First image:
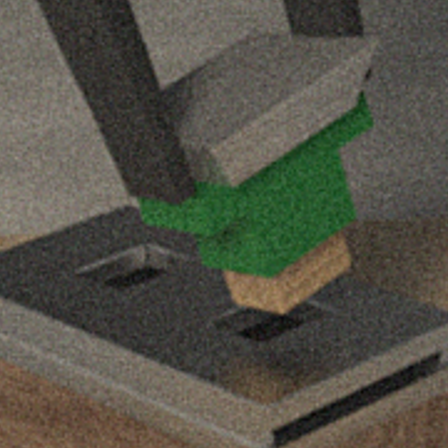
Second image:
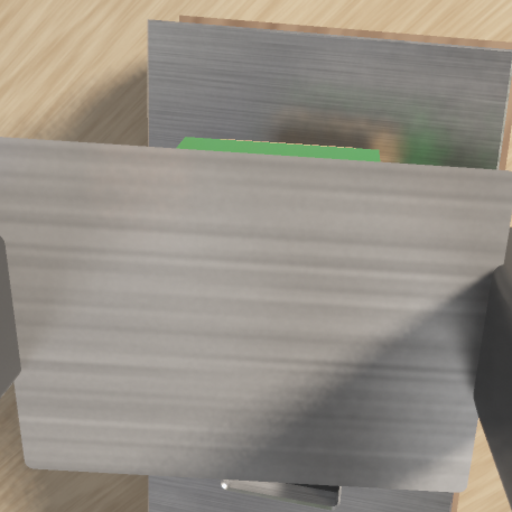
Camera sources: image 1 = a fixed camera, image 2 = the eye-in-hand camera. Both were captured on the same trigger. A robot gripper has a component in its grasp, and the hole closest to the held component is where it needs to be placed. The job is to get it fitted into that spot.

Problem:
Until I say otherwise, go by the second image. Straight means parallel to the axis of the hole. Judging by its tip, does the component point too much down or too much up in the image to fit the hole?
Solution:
up
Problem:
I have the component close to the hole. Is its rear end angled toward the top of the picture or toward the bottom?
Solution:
Bottom
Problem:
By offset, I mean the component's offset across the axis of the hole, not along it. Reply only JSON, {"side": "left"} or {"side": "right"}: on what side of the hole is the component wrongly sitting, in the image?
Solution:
{"side": "right"}
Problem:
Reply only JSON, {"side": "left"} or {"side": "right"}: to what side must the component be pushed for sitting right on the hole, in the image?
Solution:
{"side": "left"}
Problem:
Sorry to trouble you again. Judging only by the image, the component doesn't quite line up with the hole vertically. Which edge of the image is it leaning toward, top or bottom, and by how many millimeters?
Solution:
Top, 9.4 mm
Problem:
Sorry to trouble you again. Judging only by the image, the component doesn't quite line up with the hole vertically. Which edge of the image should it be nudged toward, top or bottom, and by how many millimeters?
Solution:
Bottom, 9.4 mm
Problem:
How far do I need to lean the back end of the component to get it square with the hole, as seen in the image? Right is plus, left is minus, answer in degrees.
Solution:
-11°
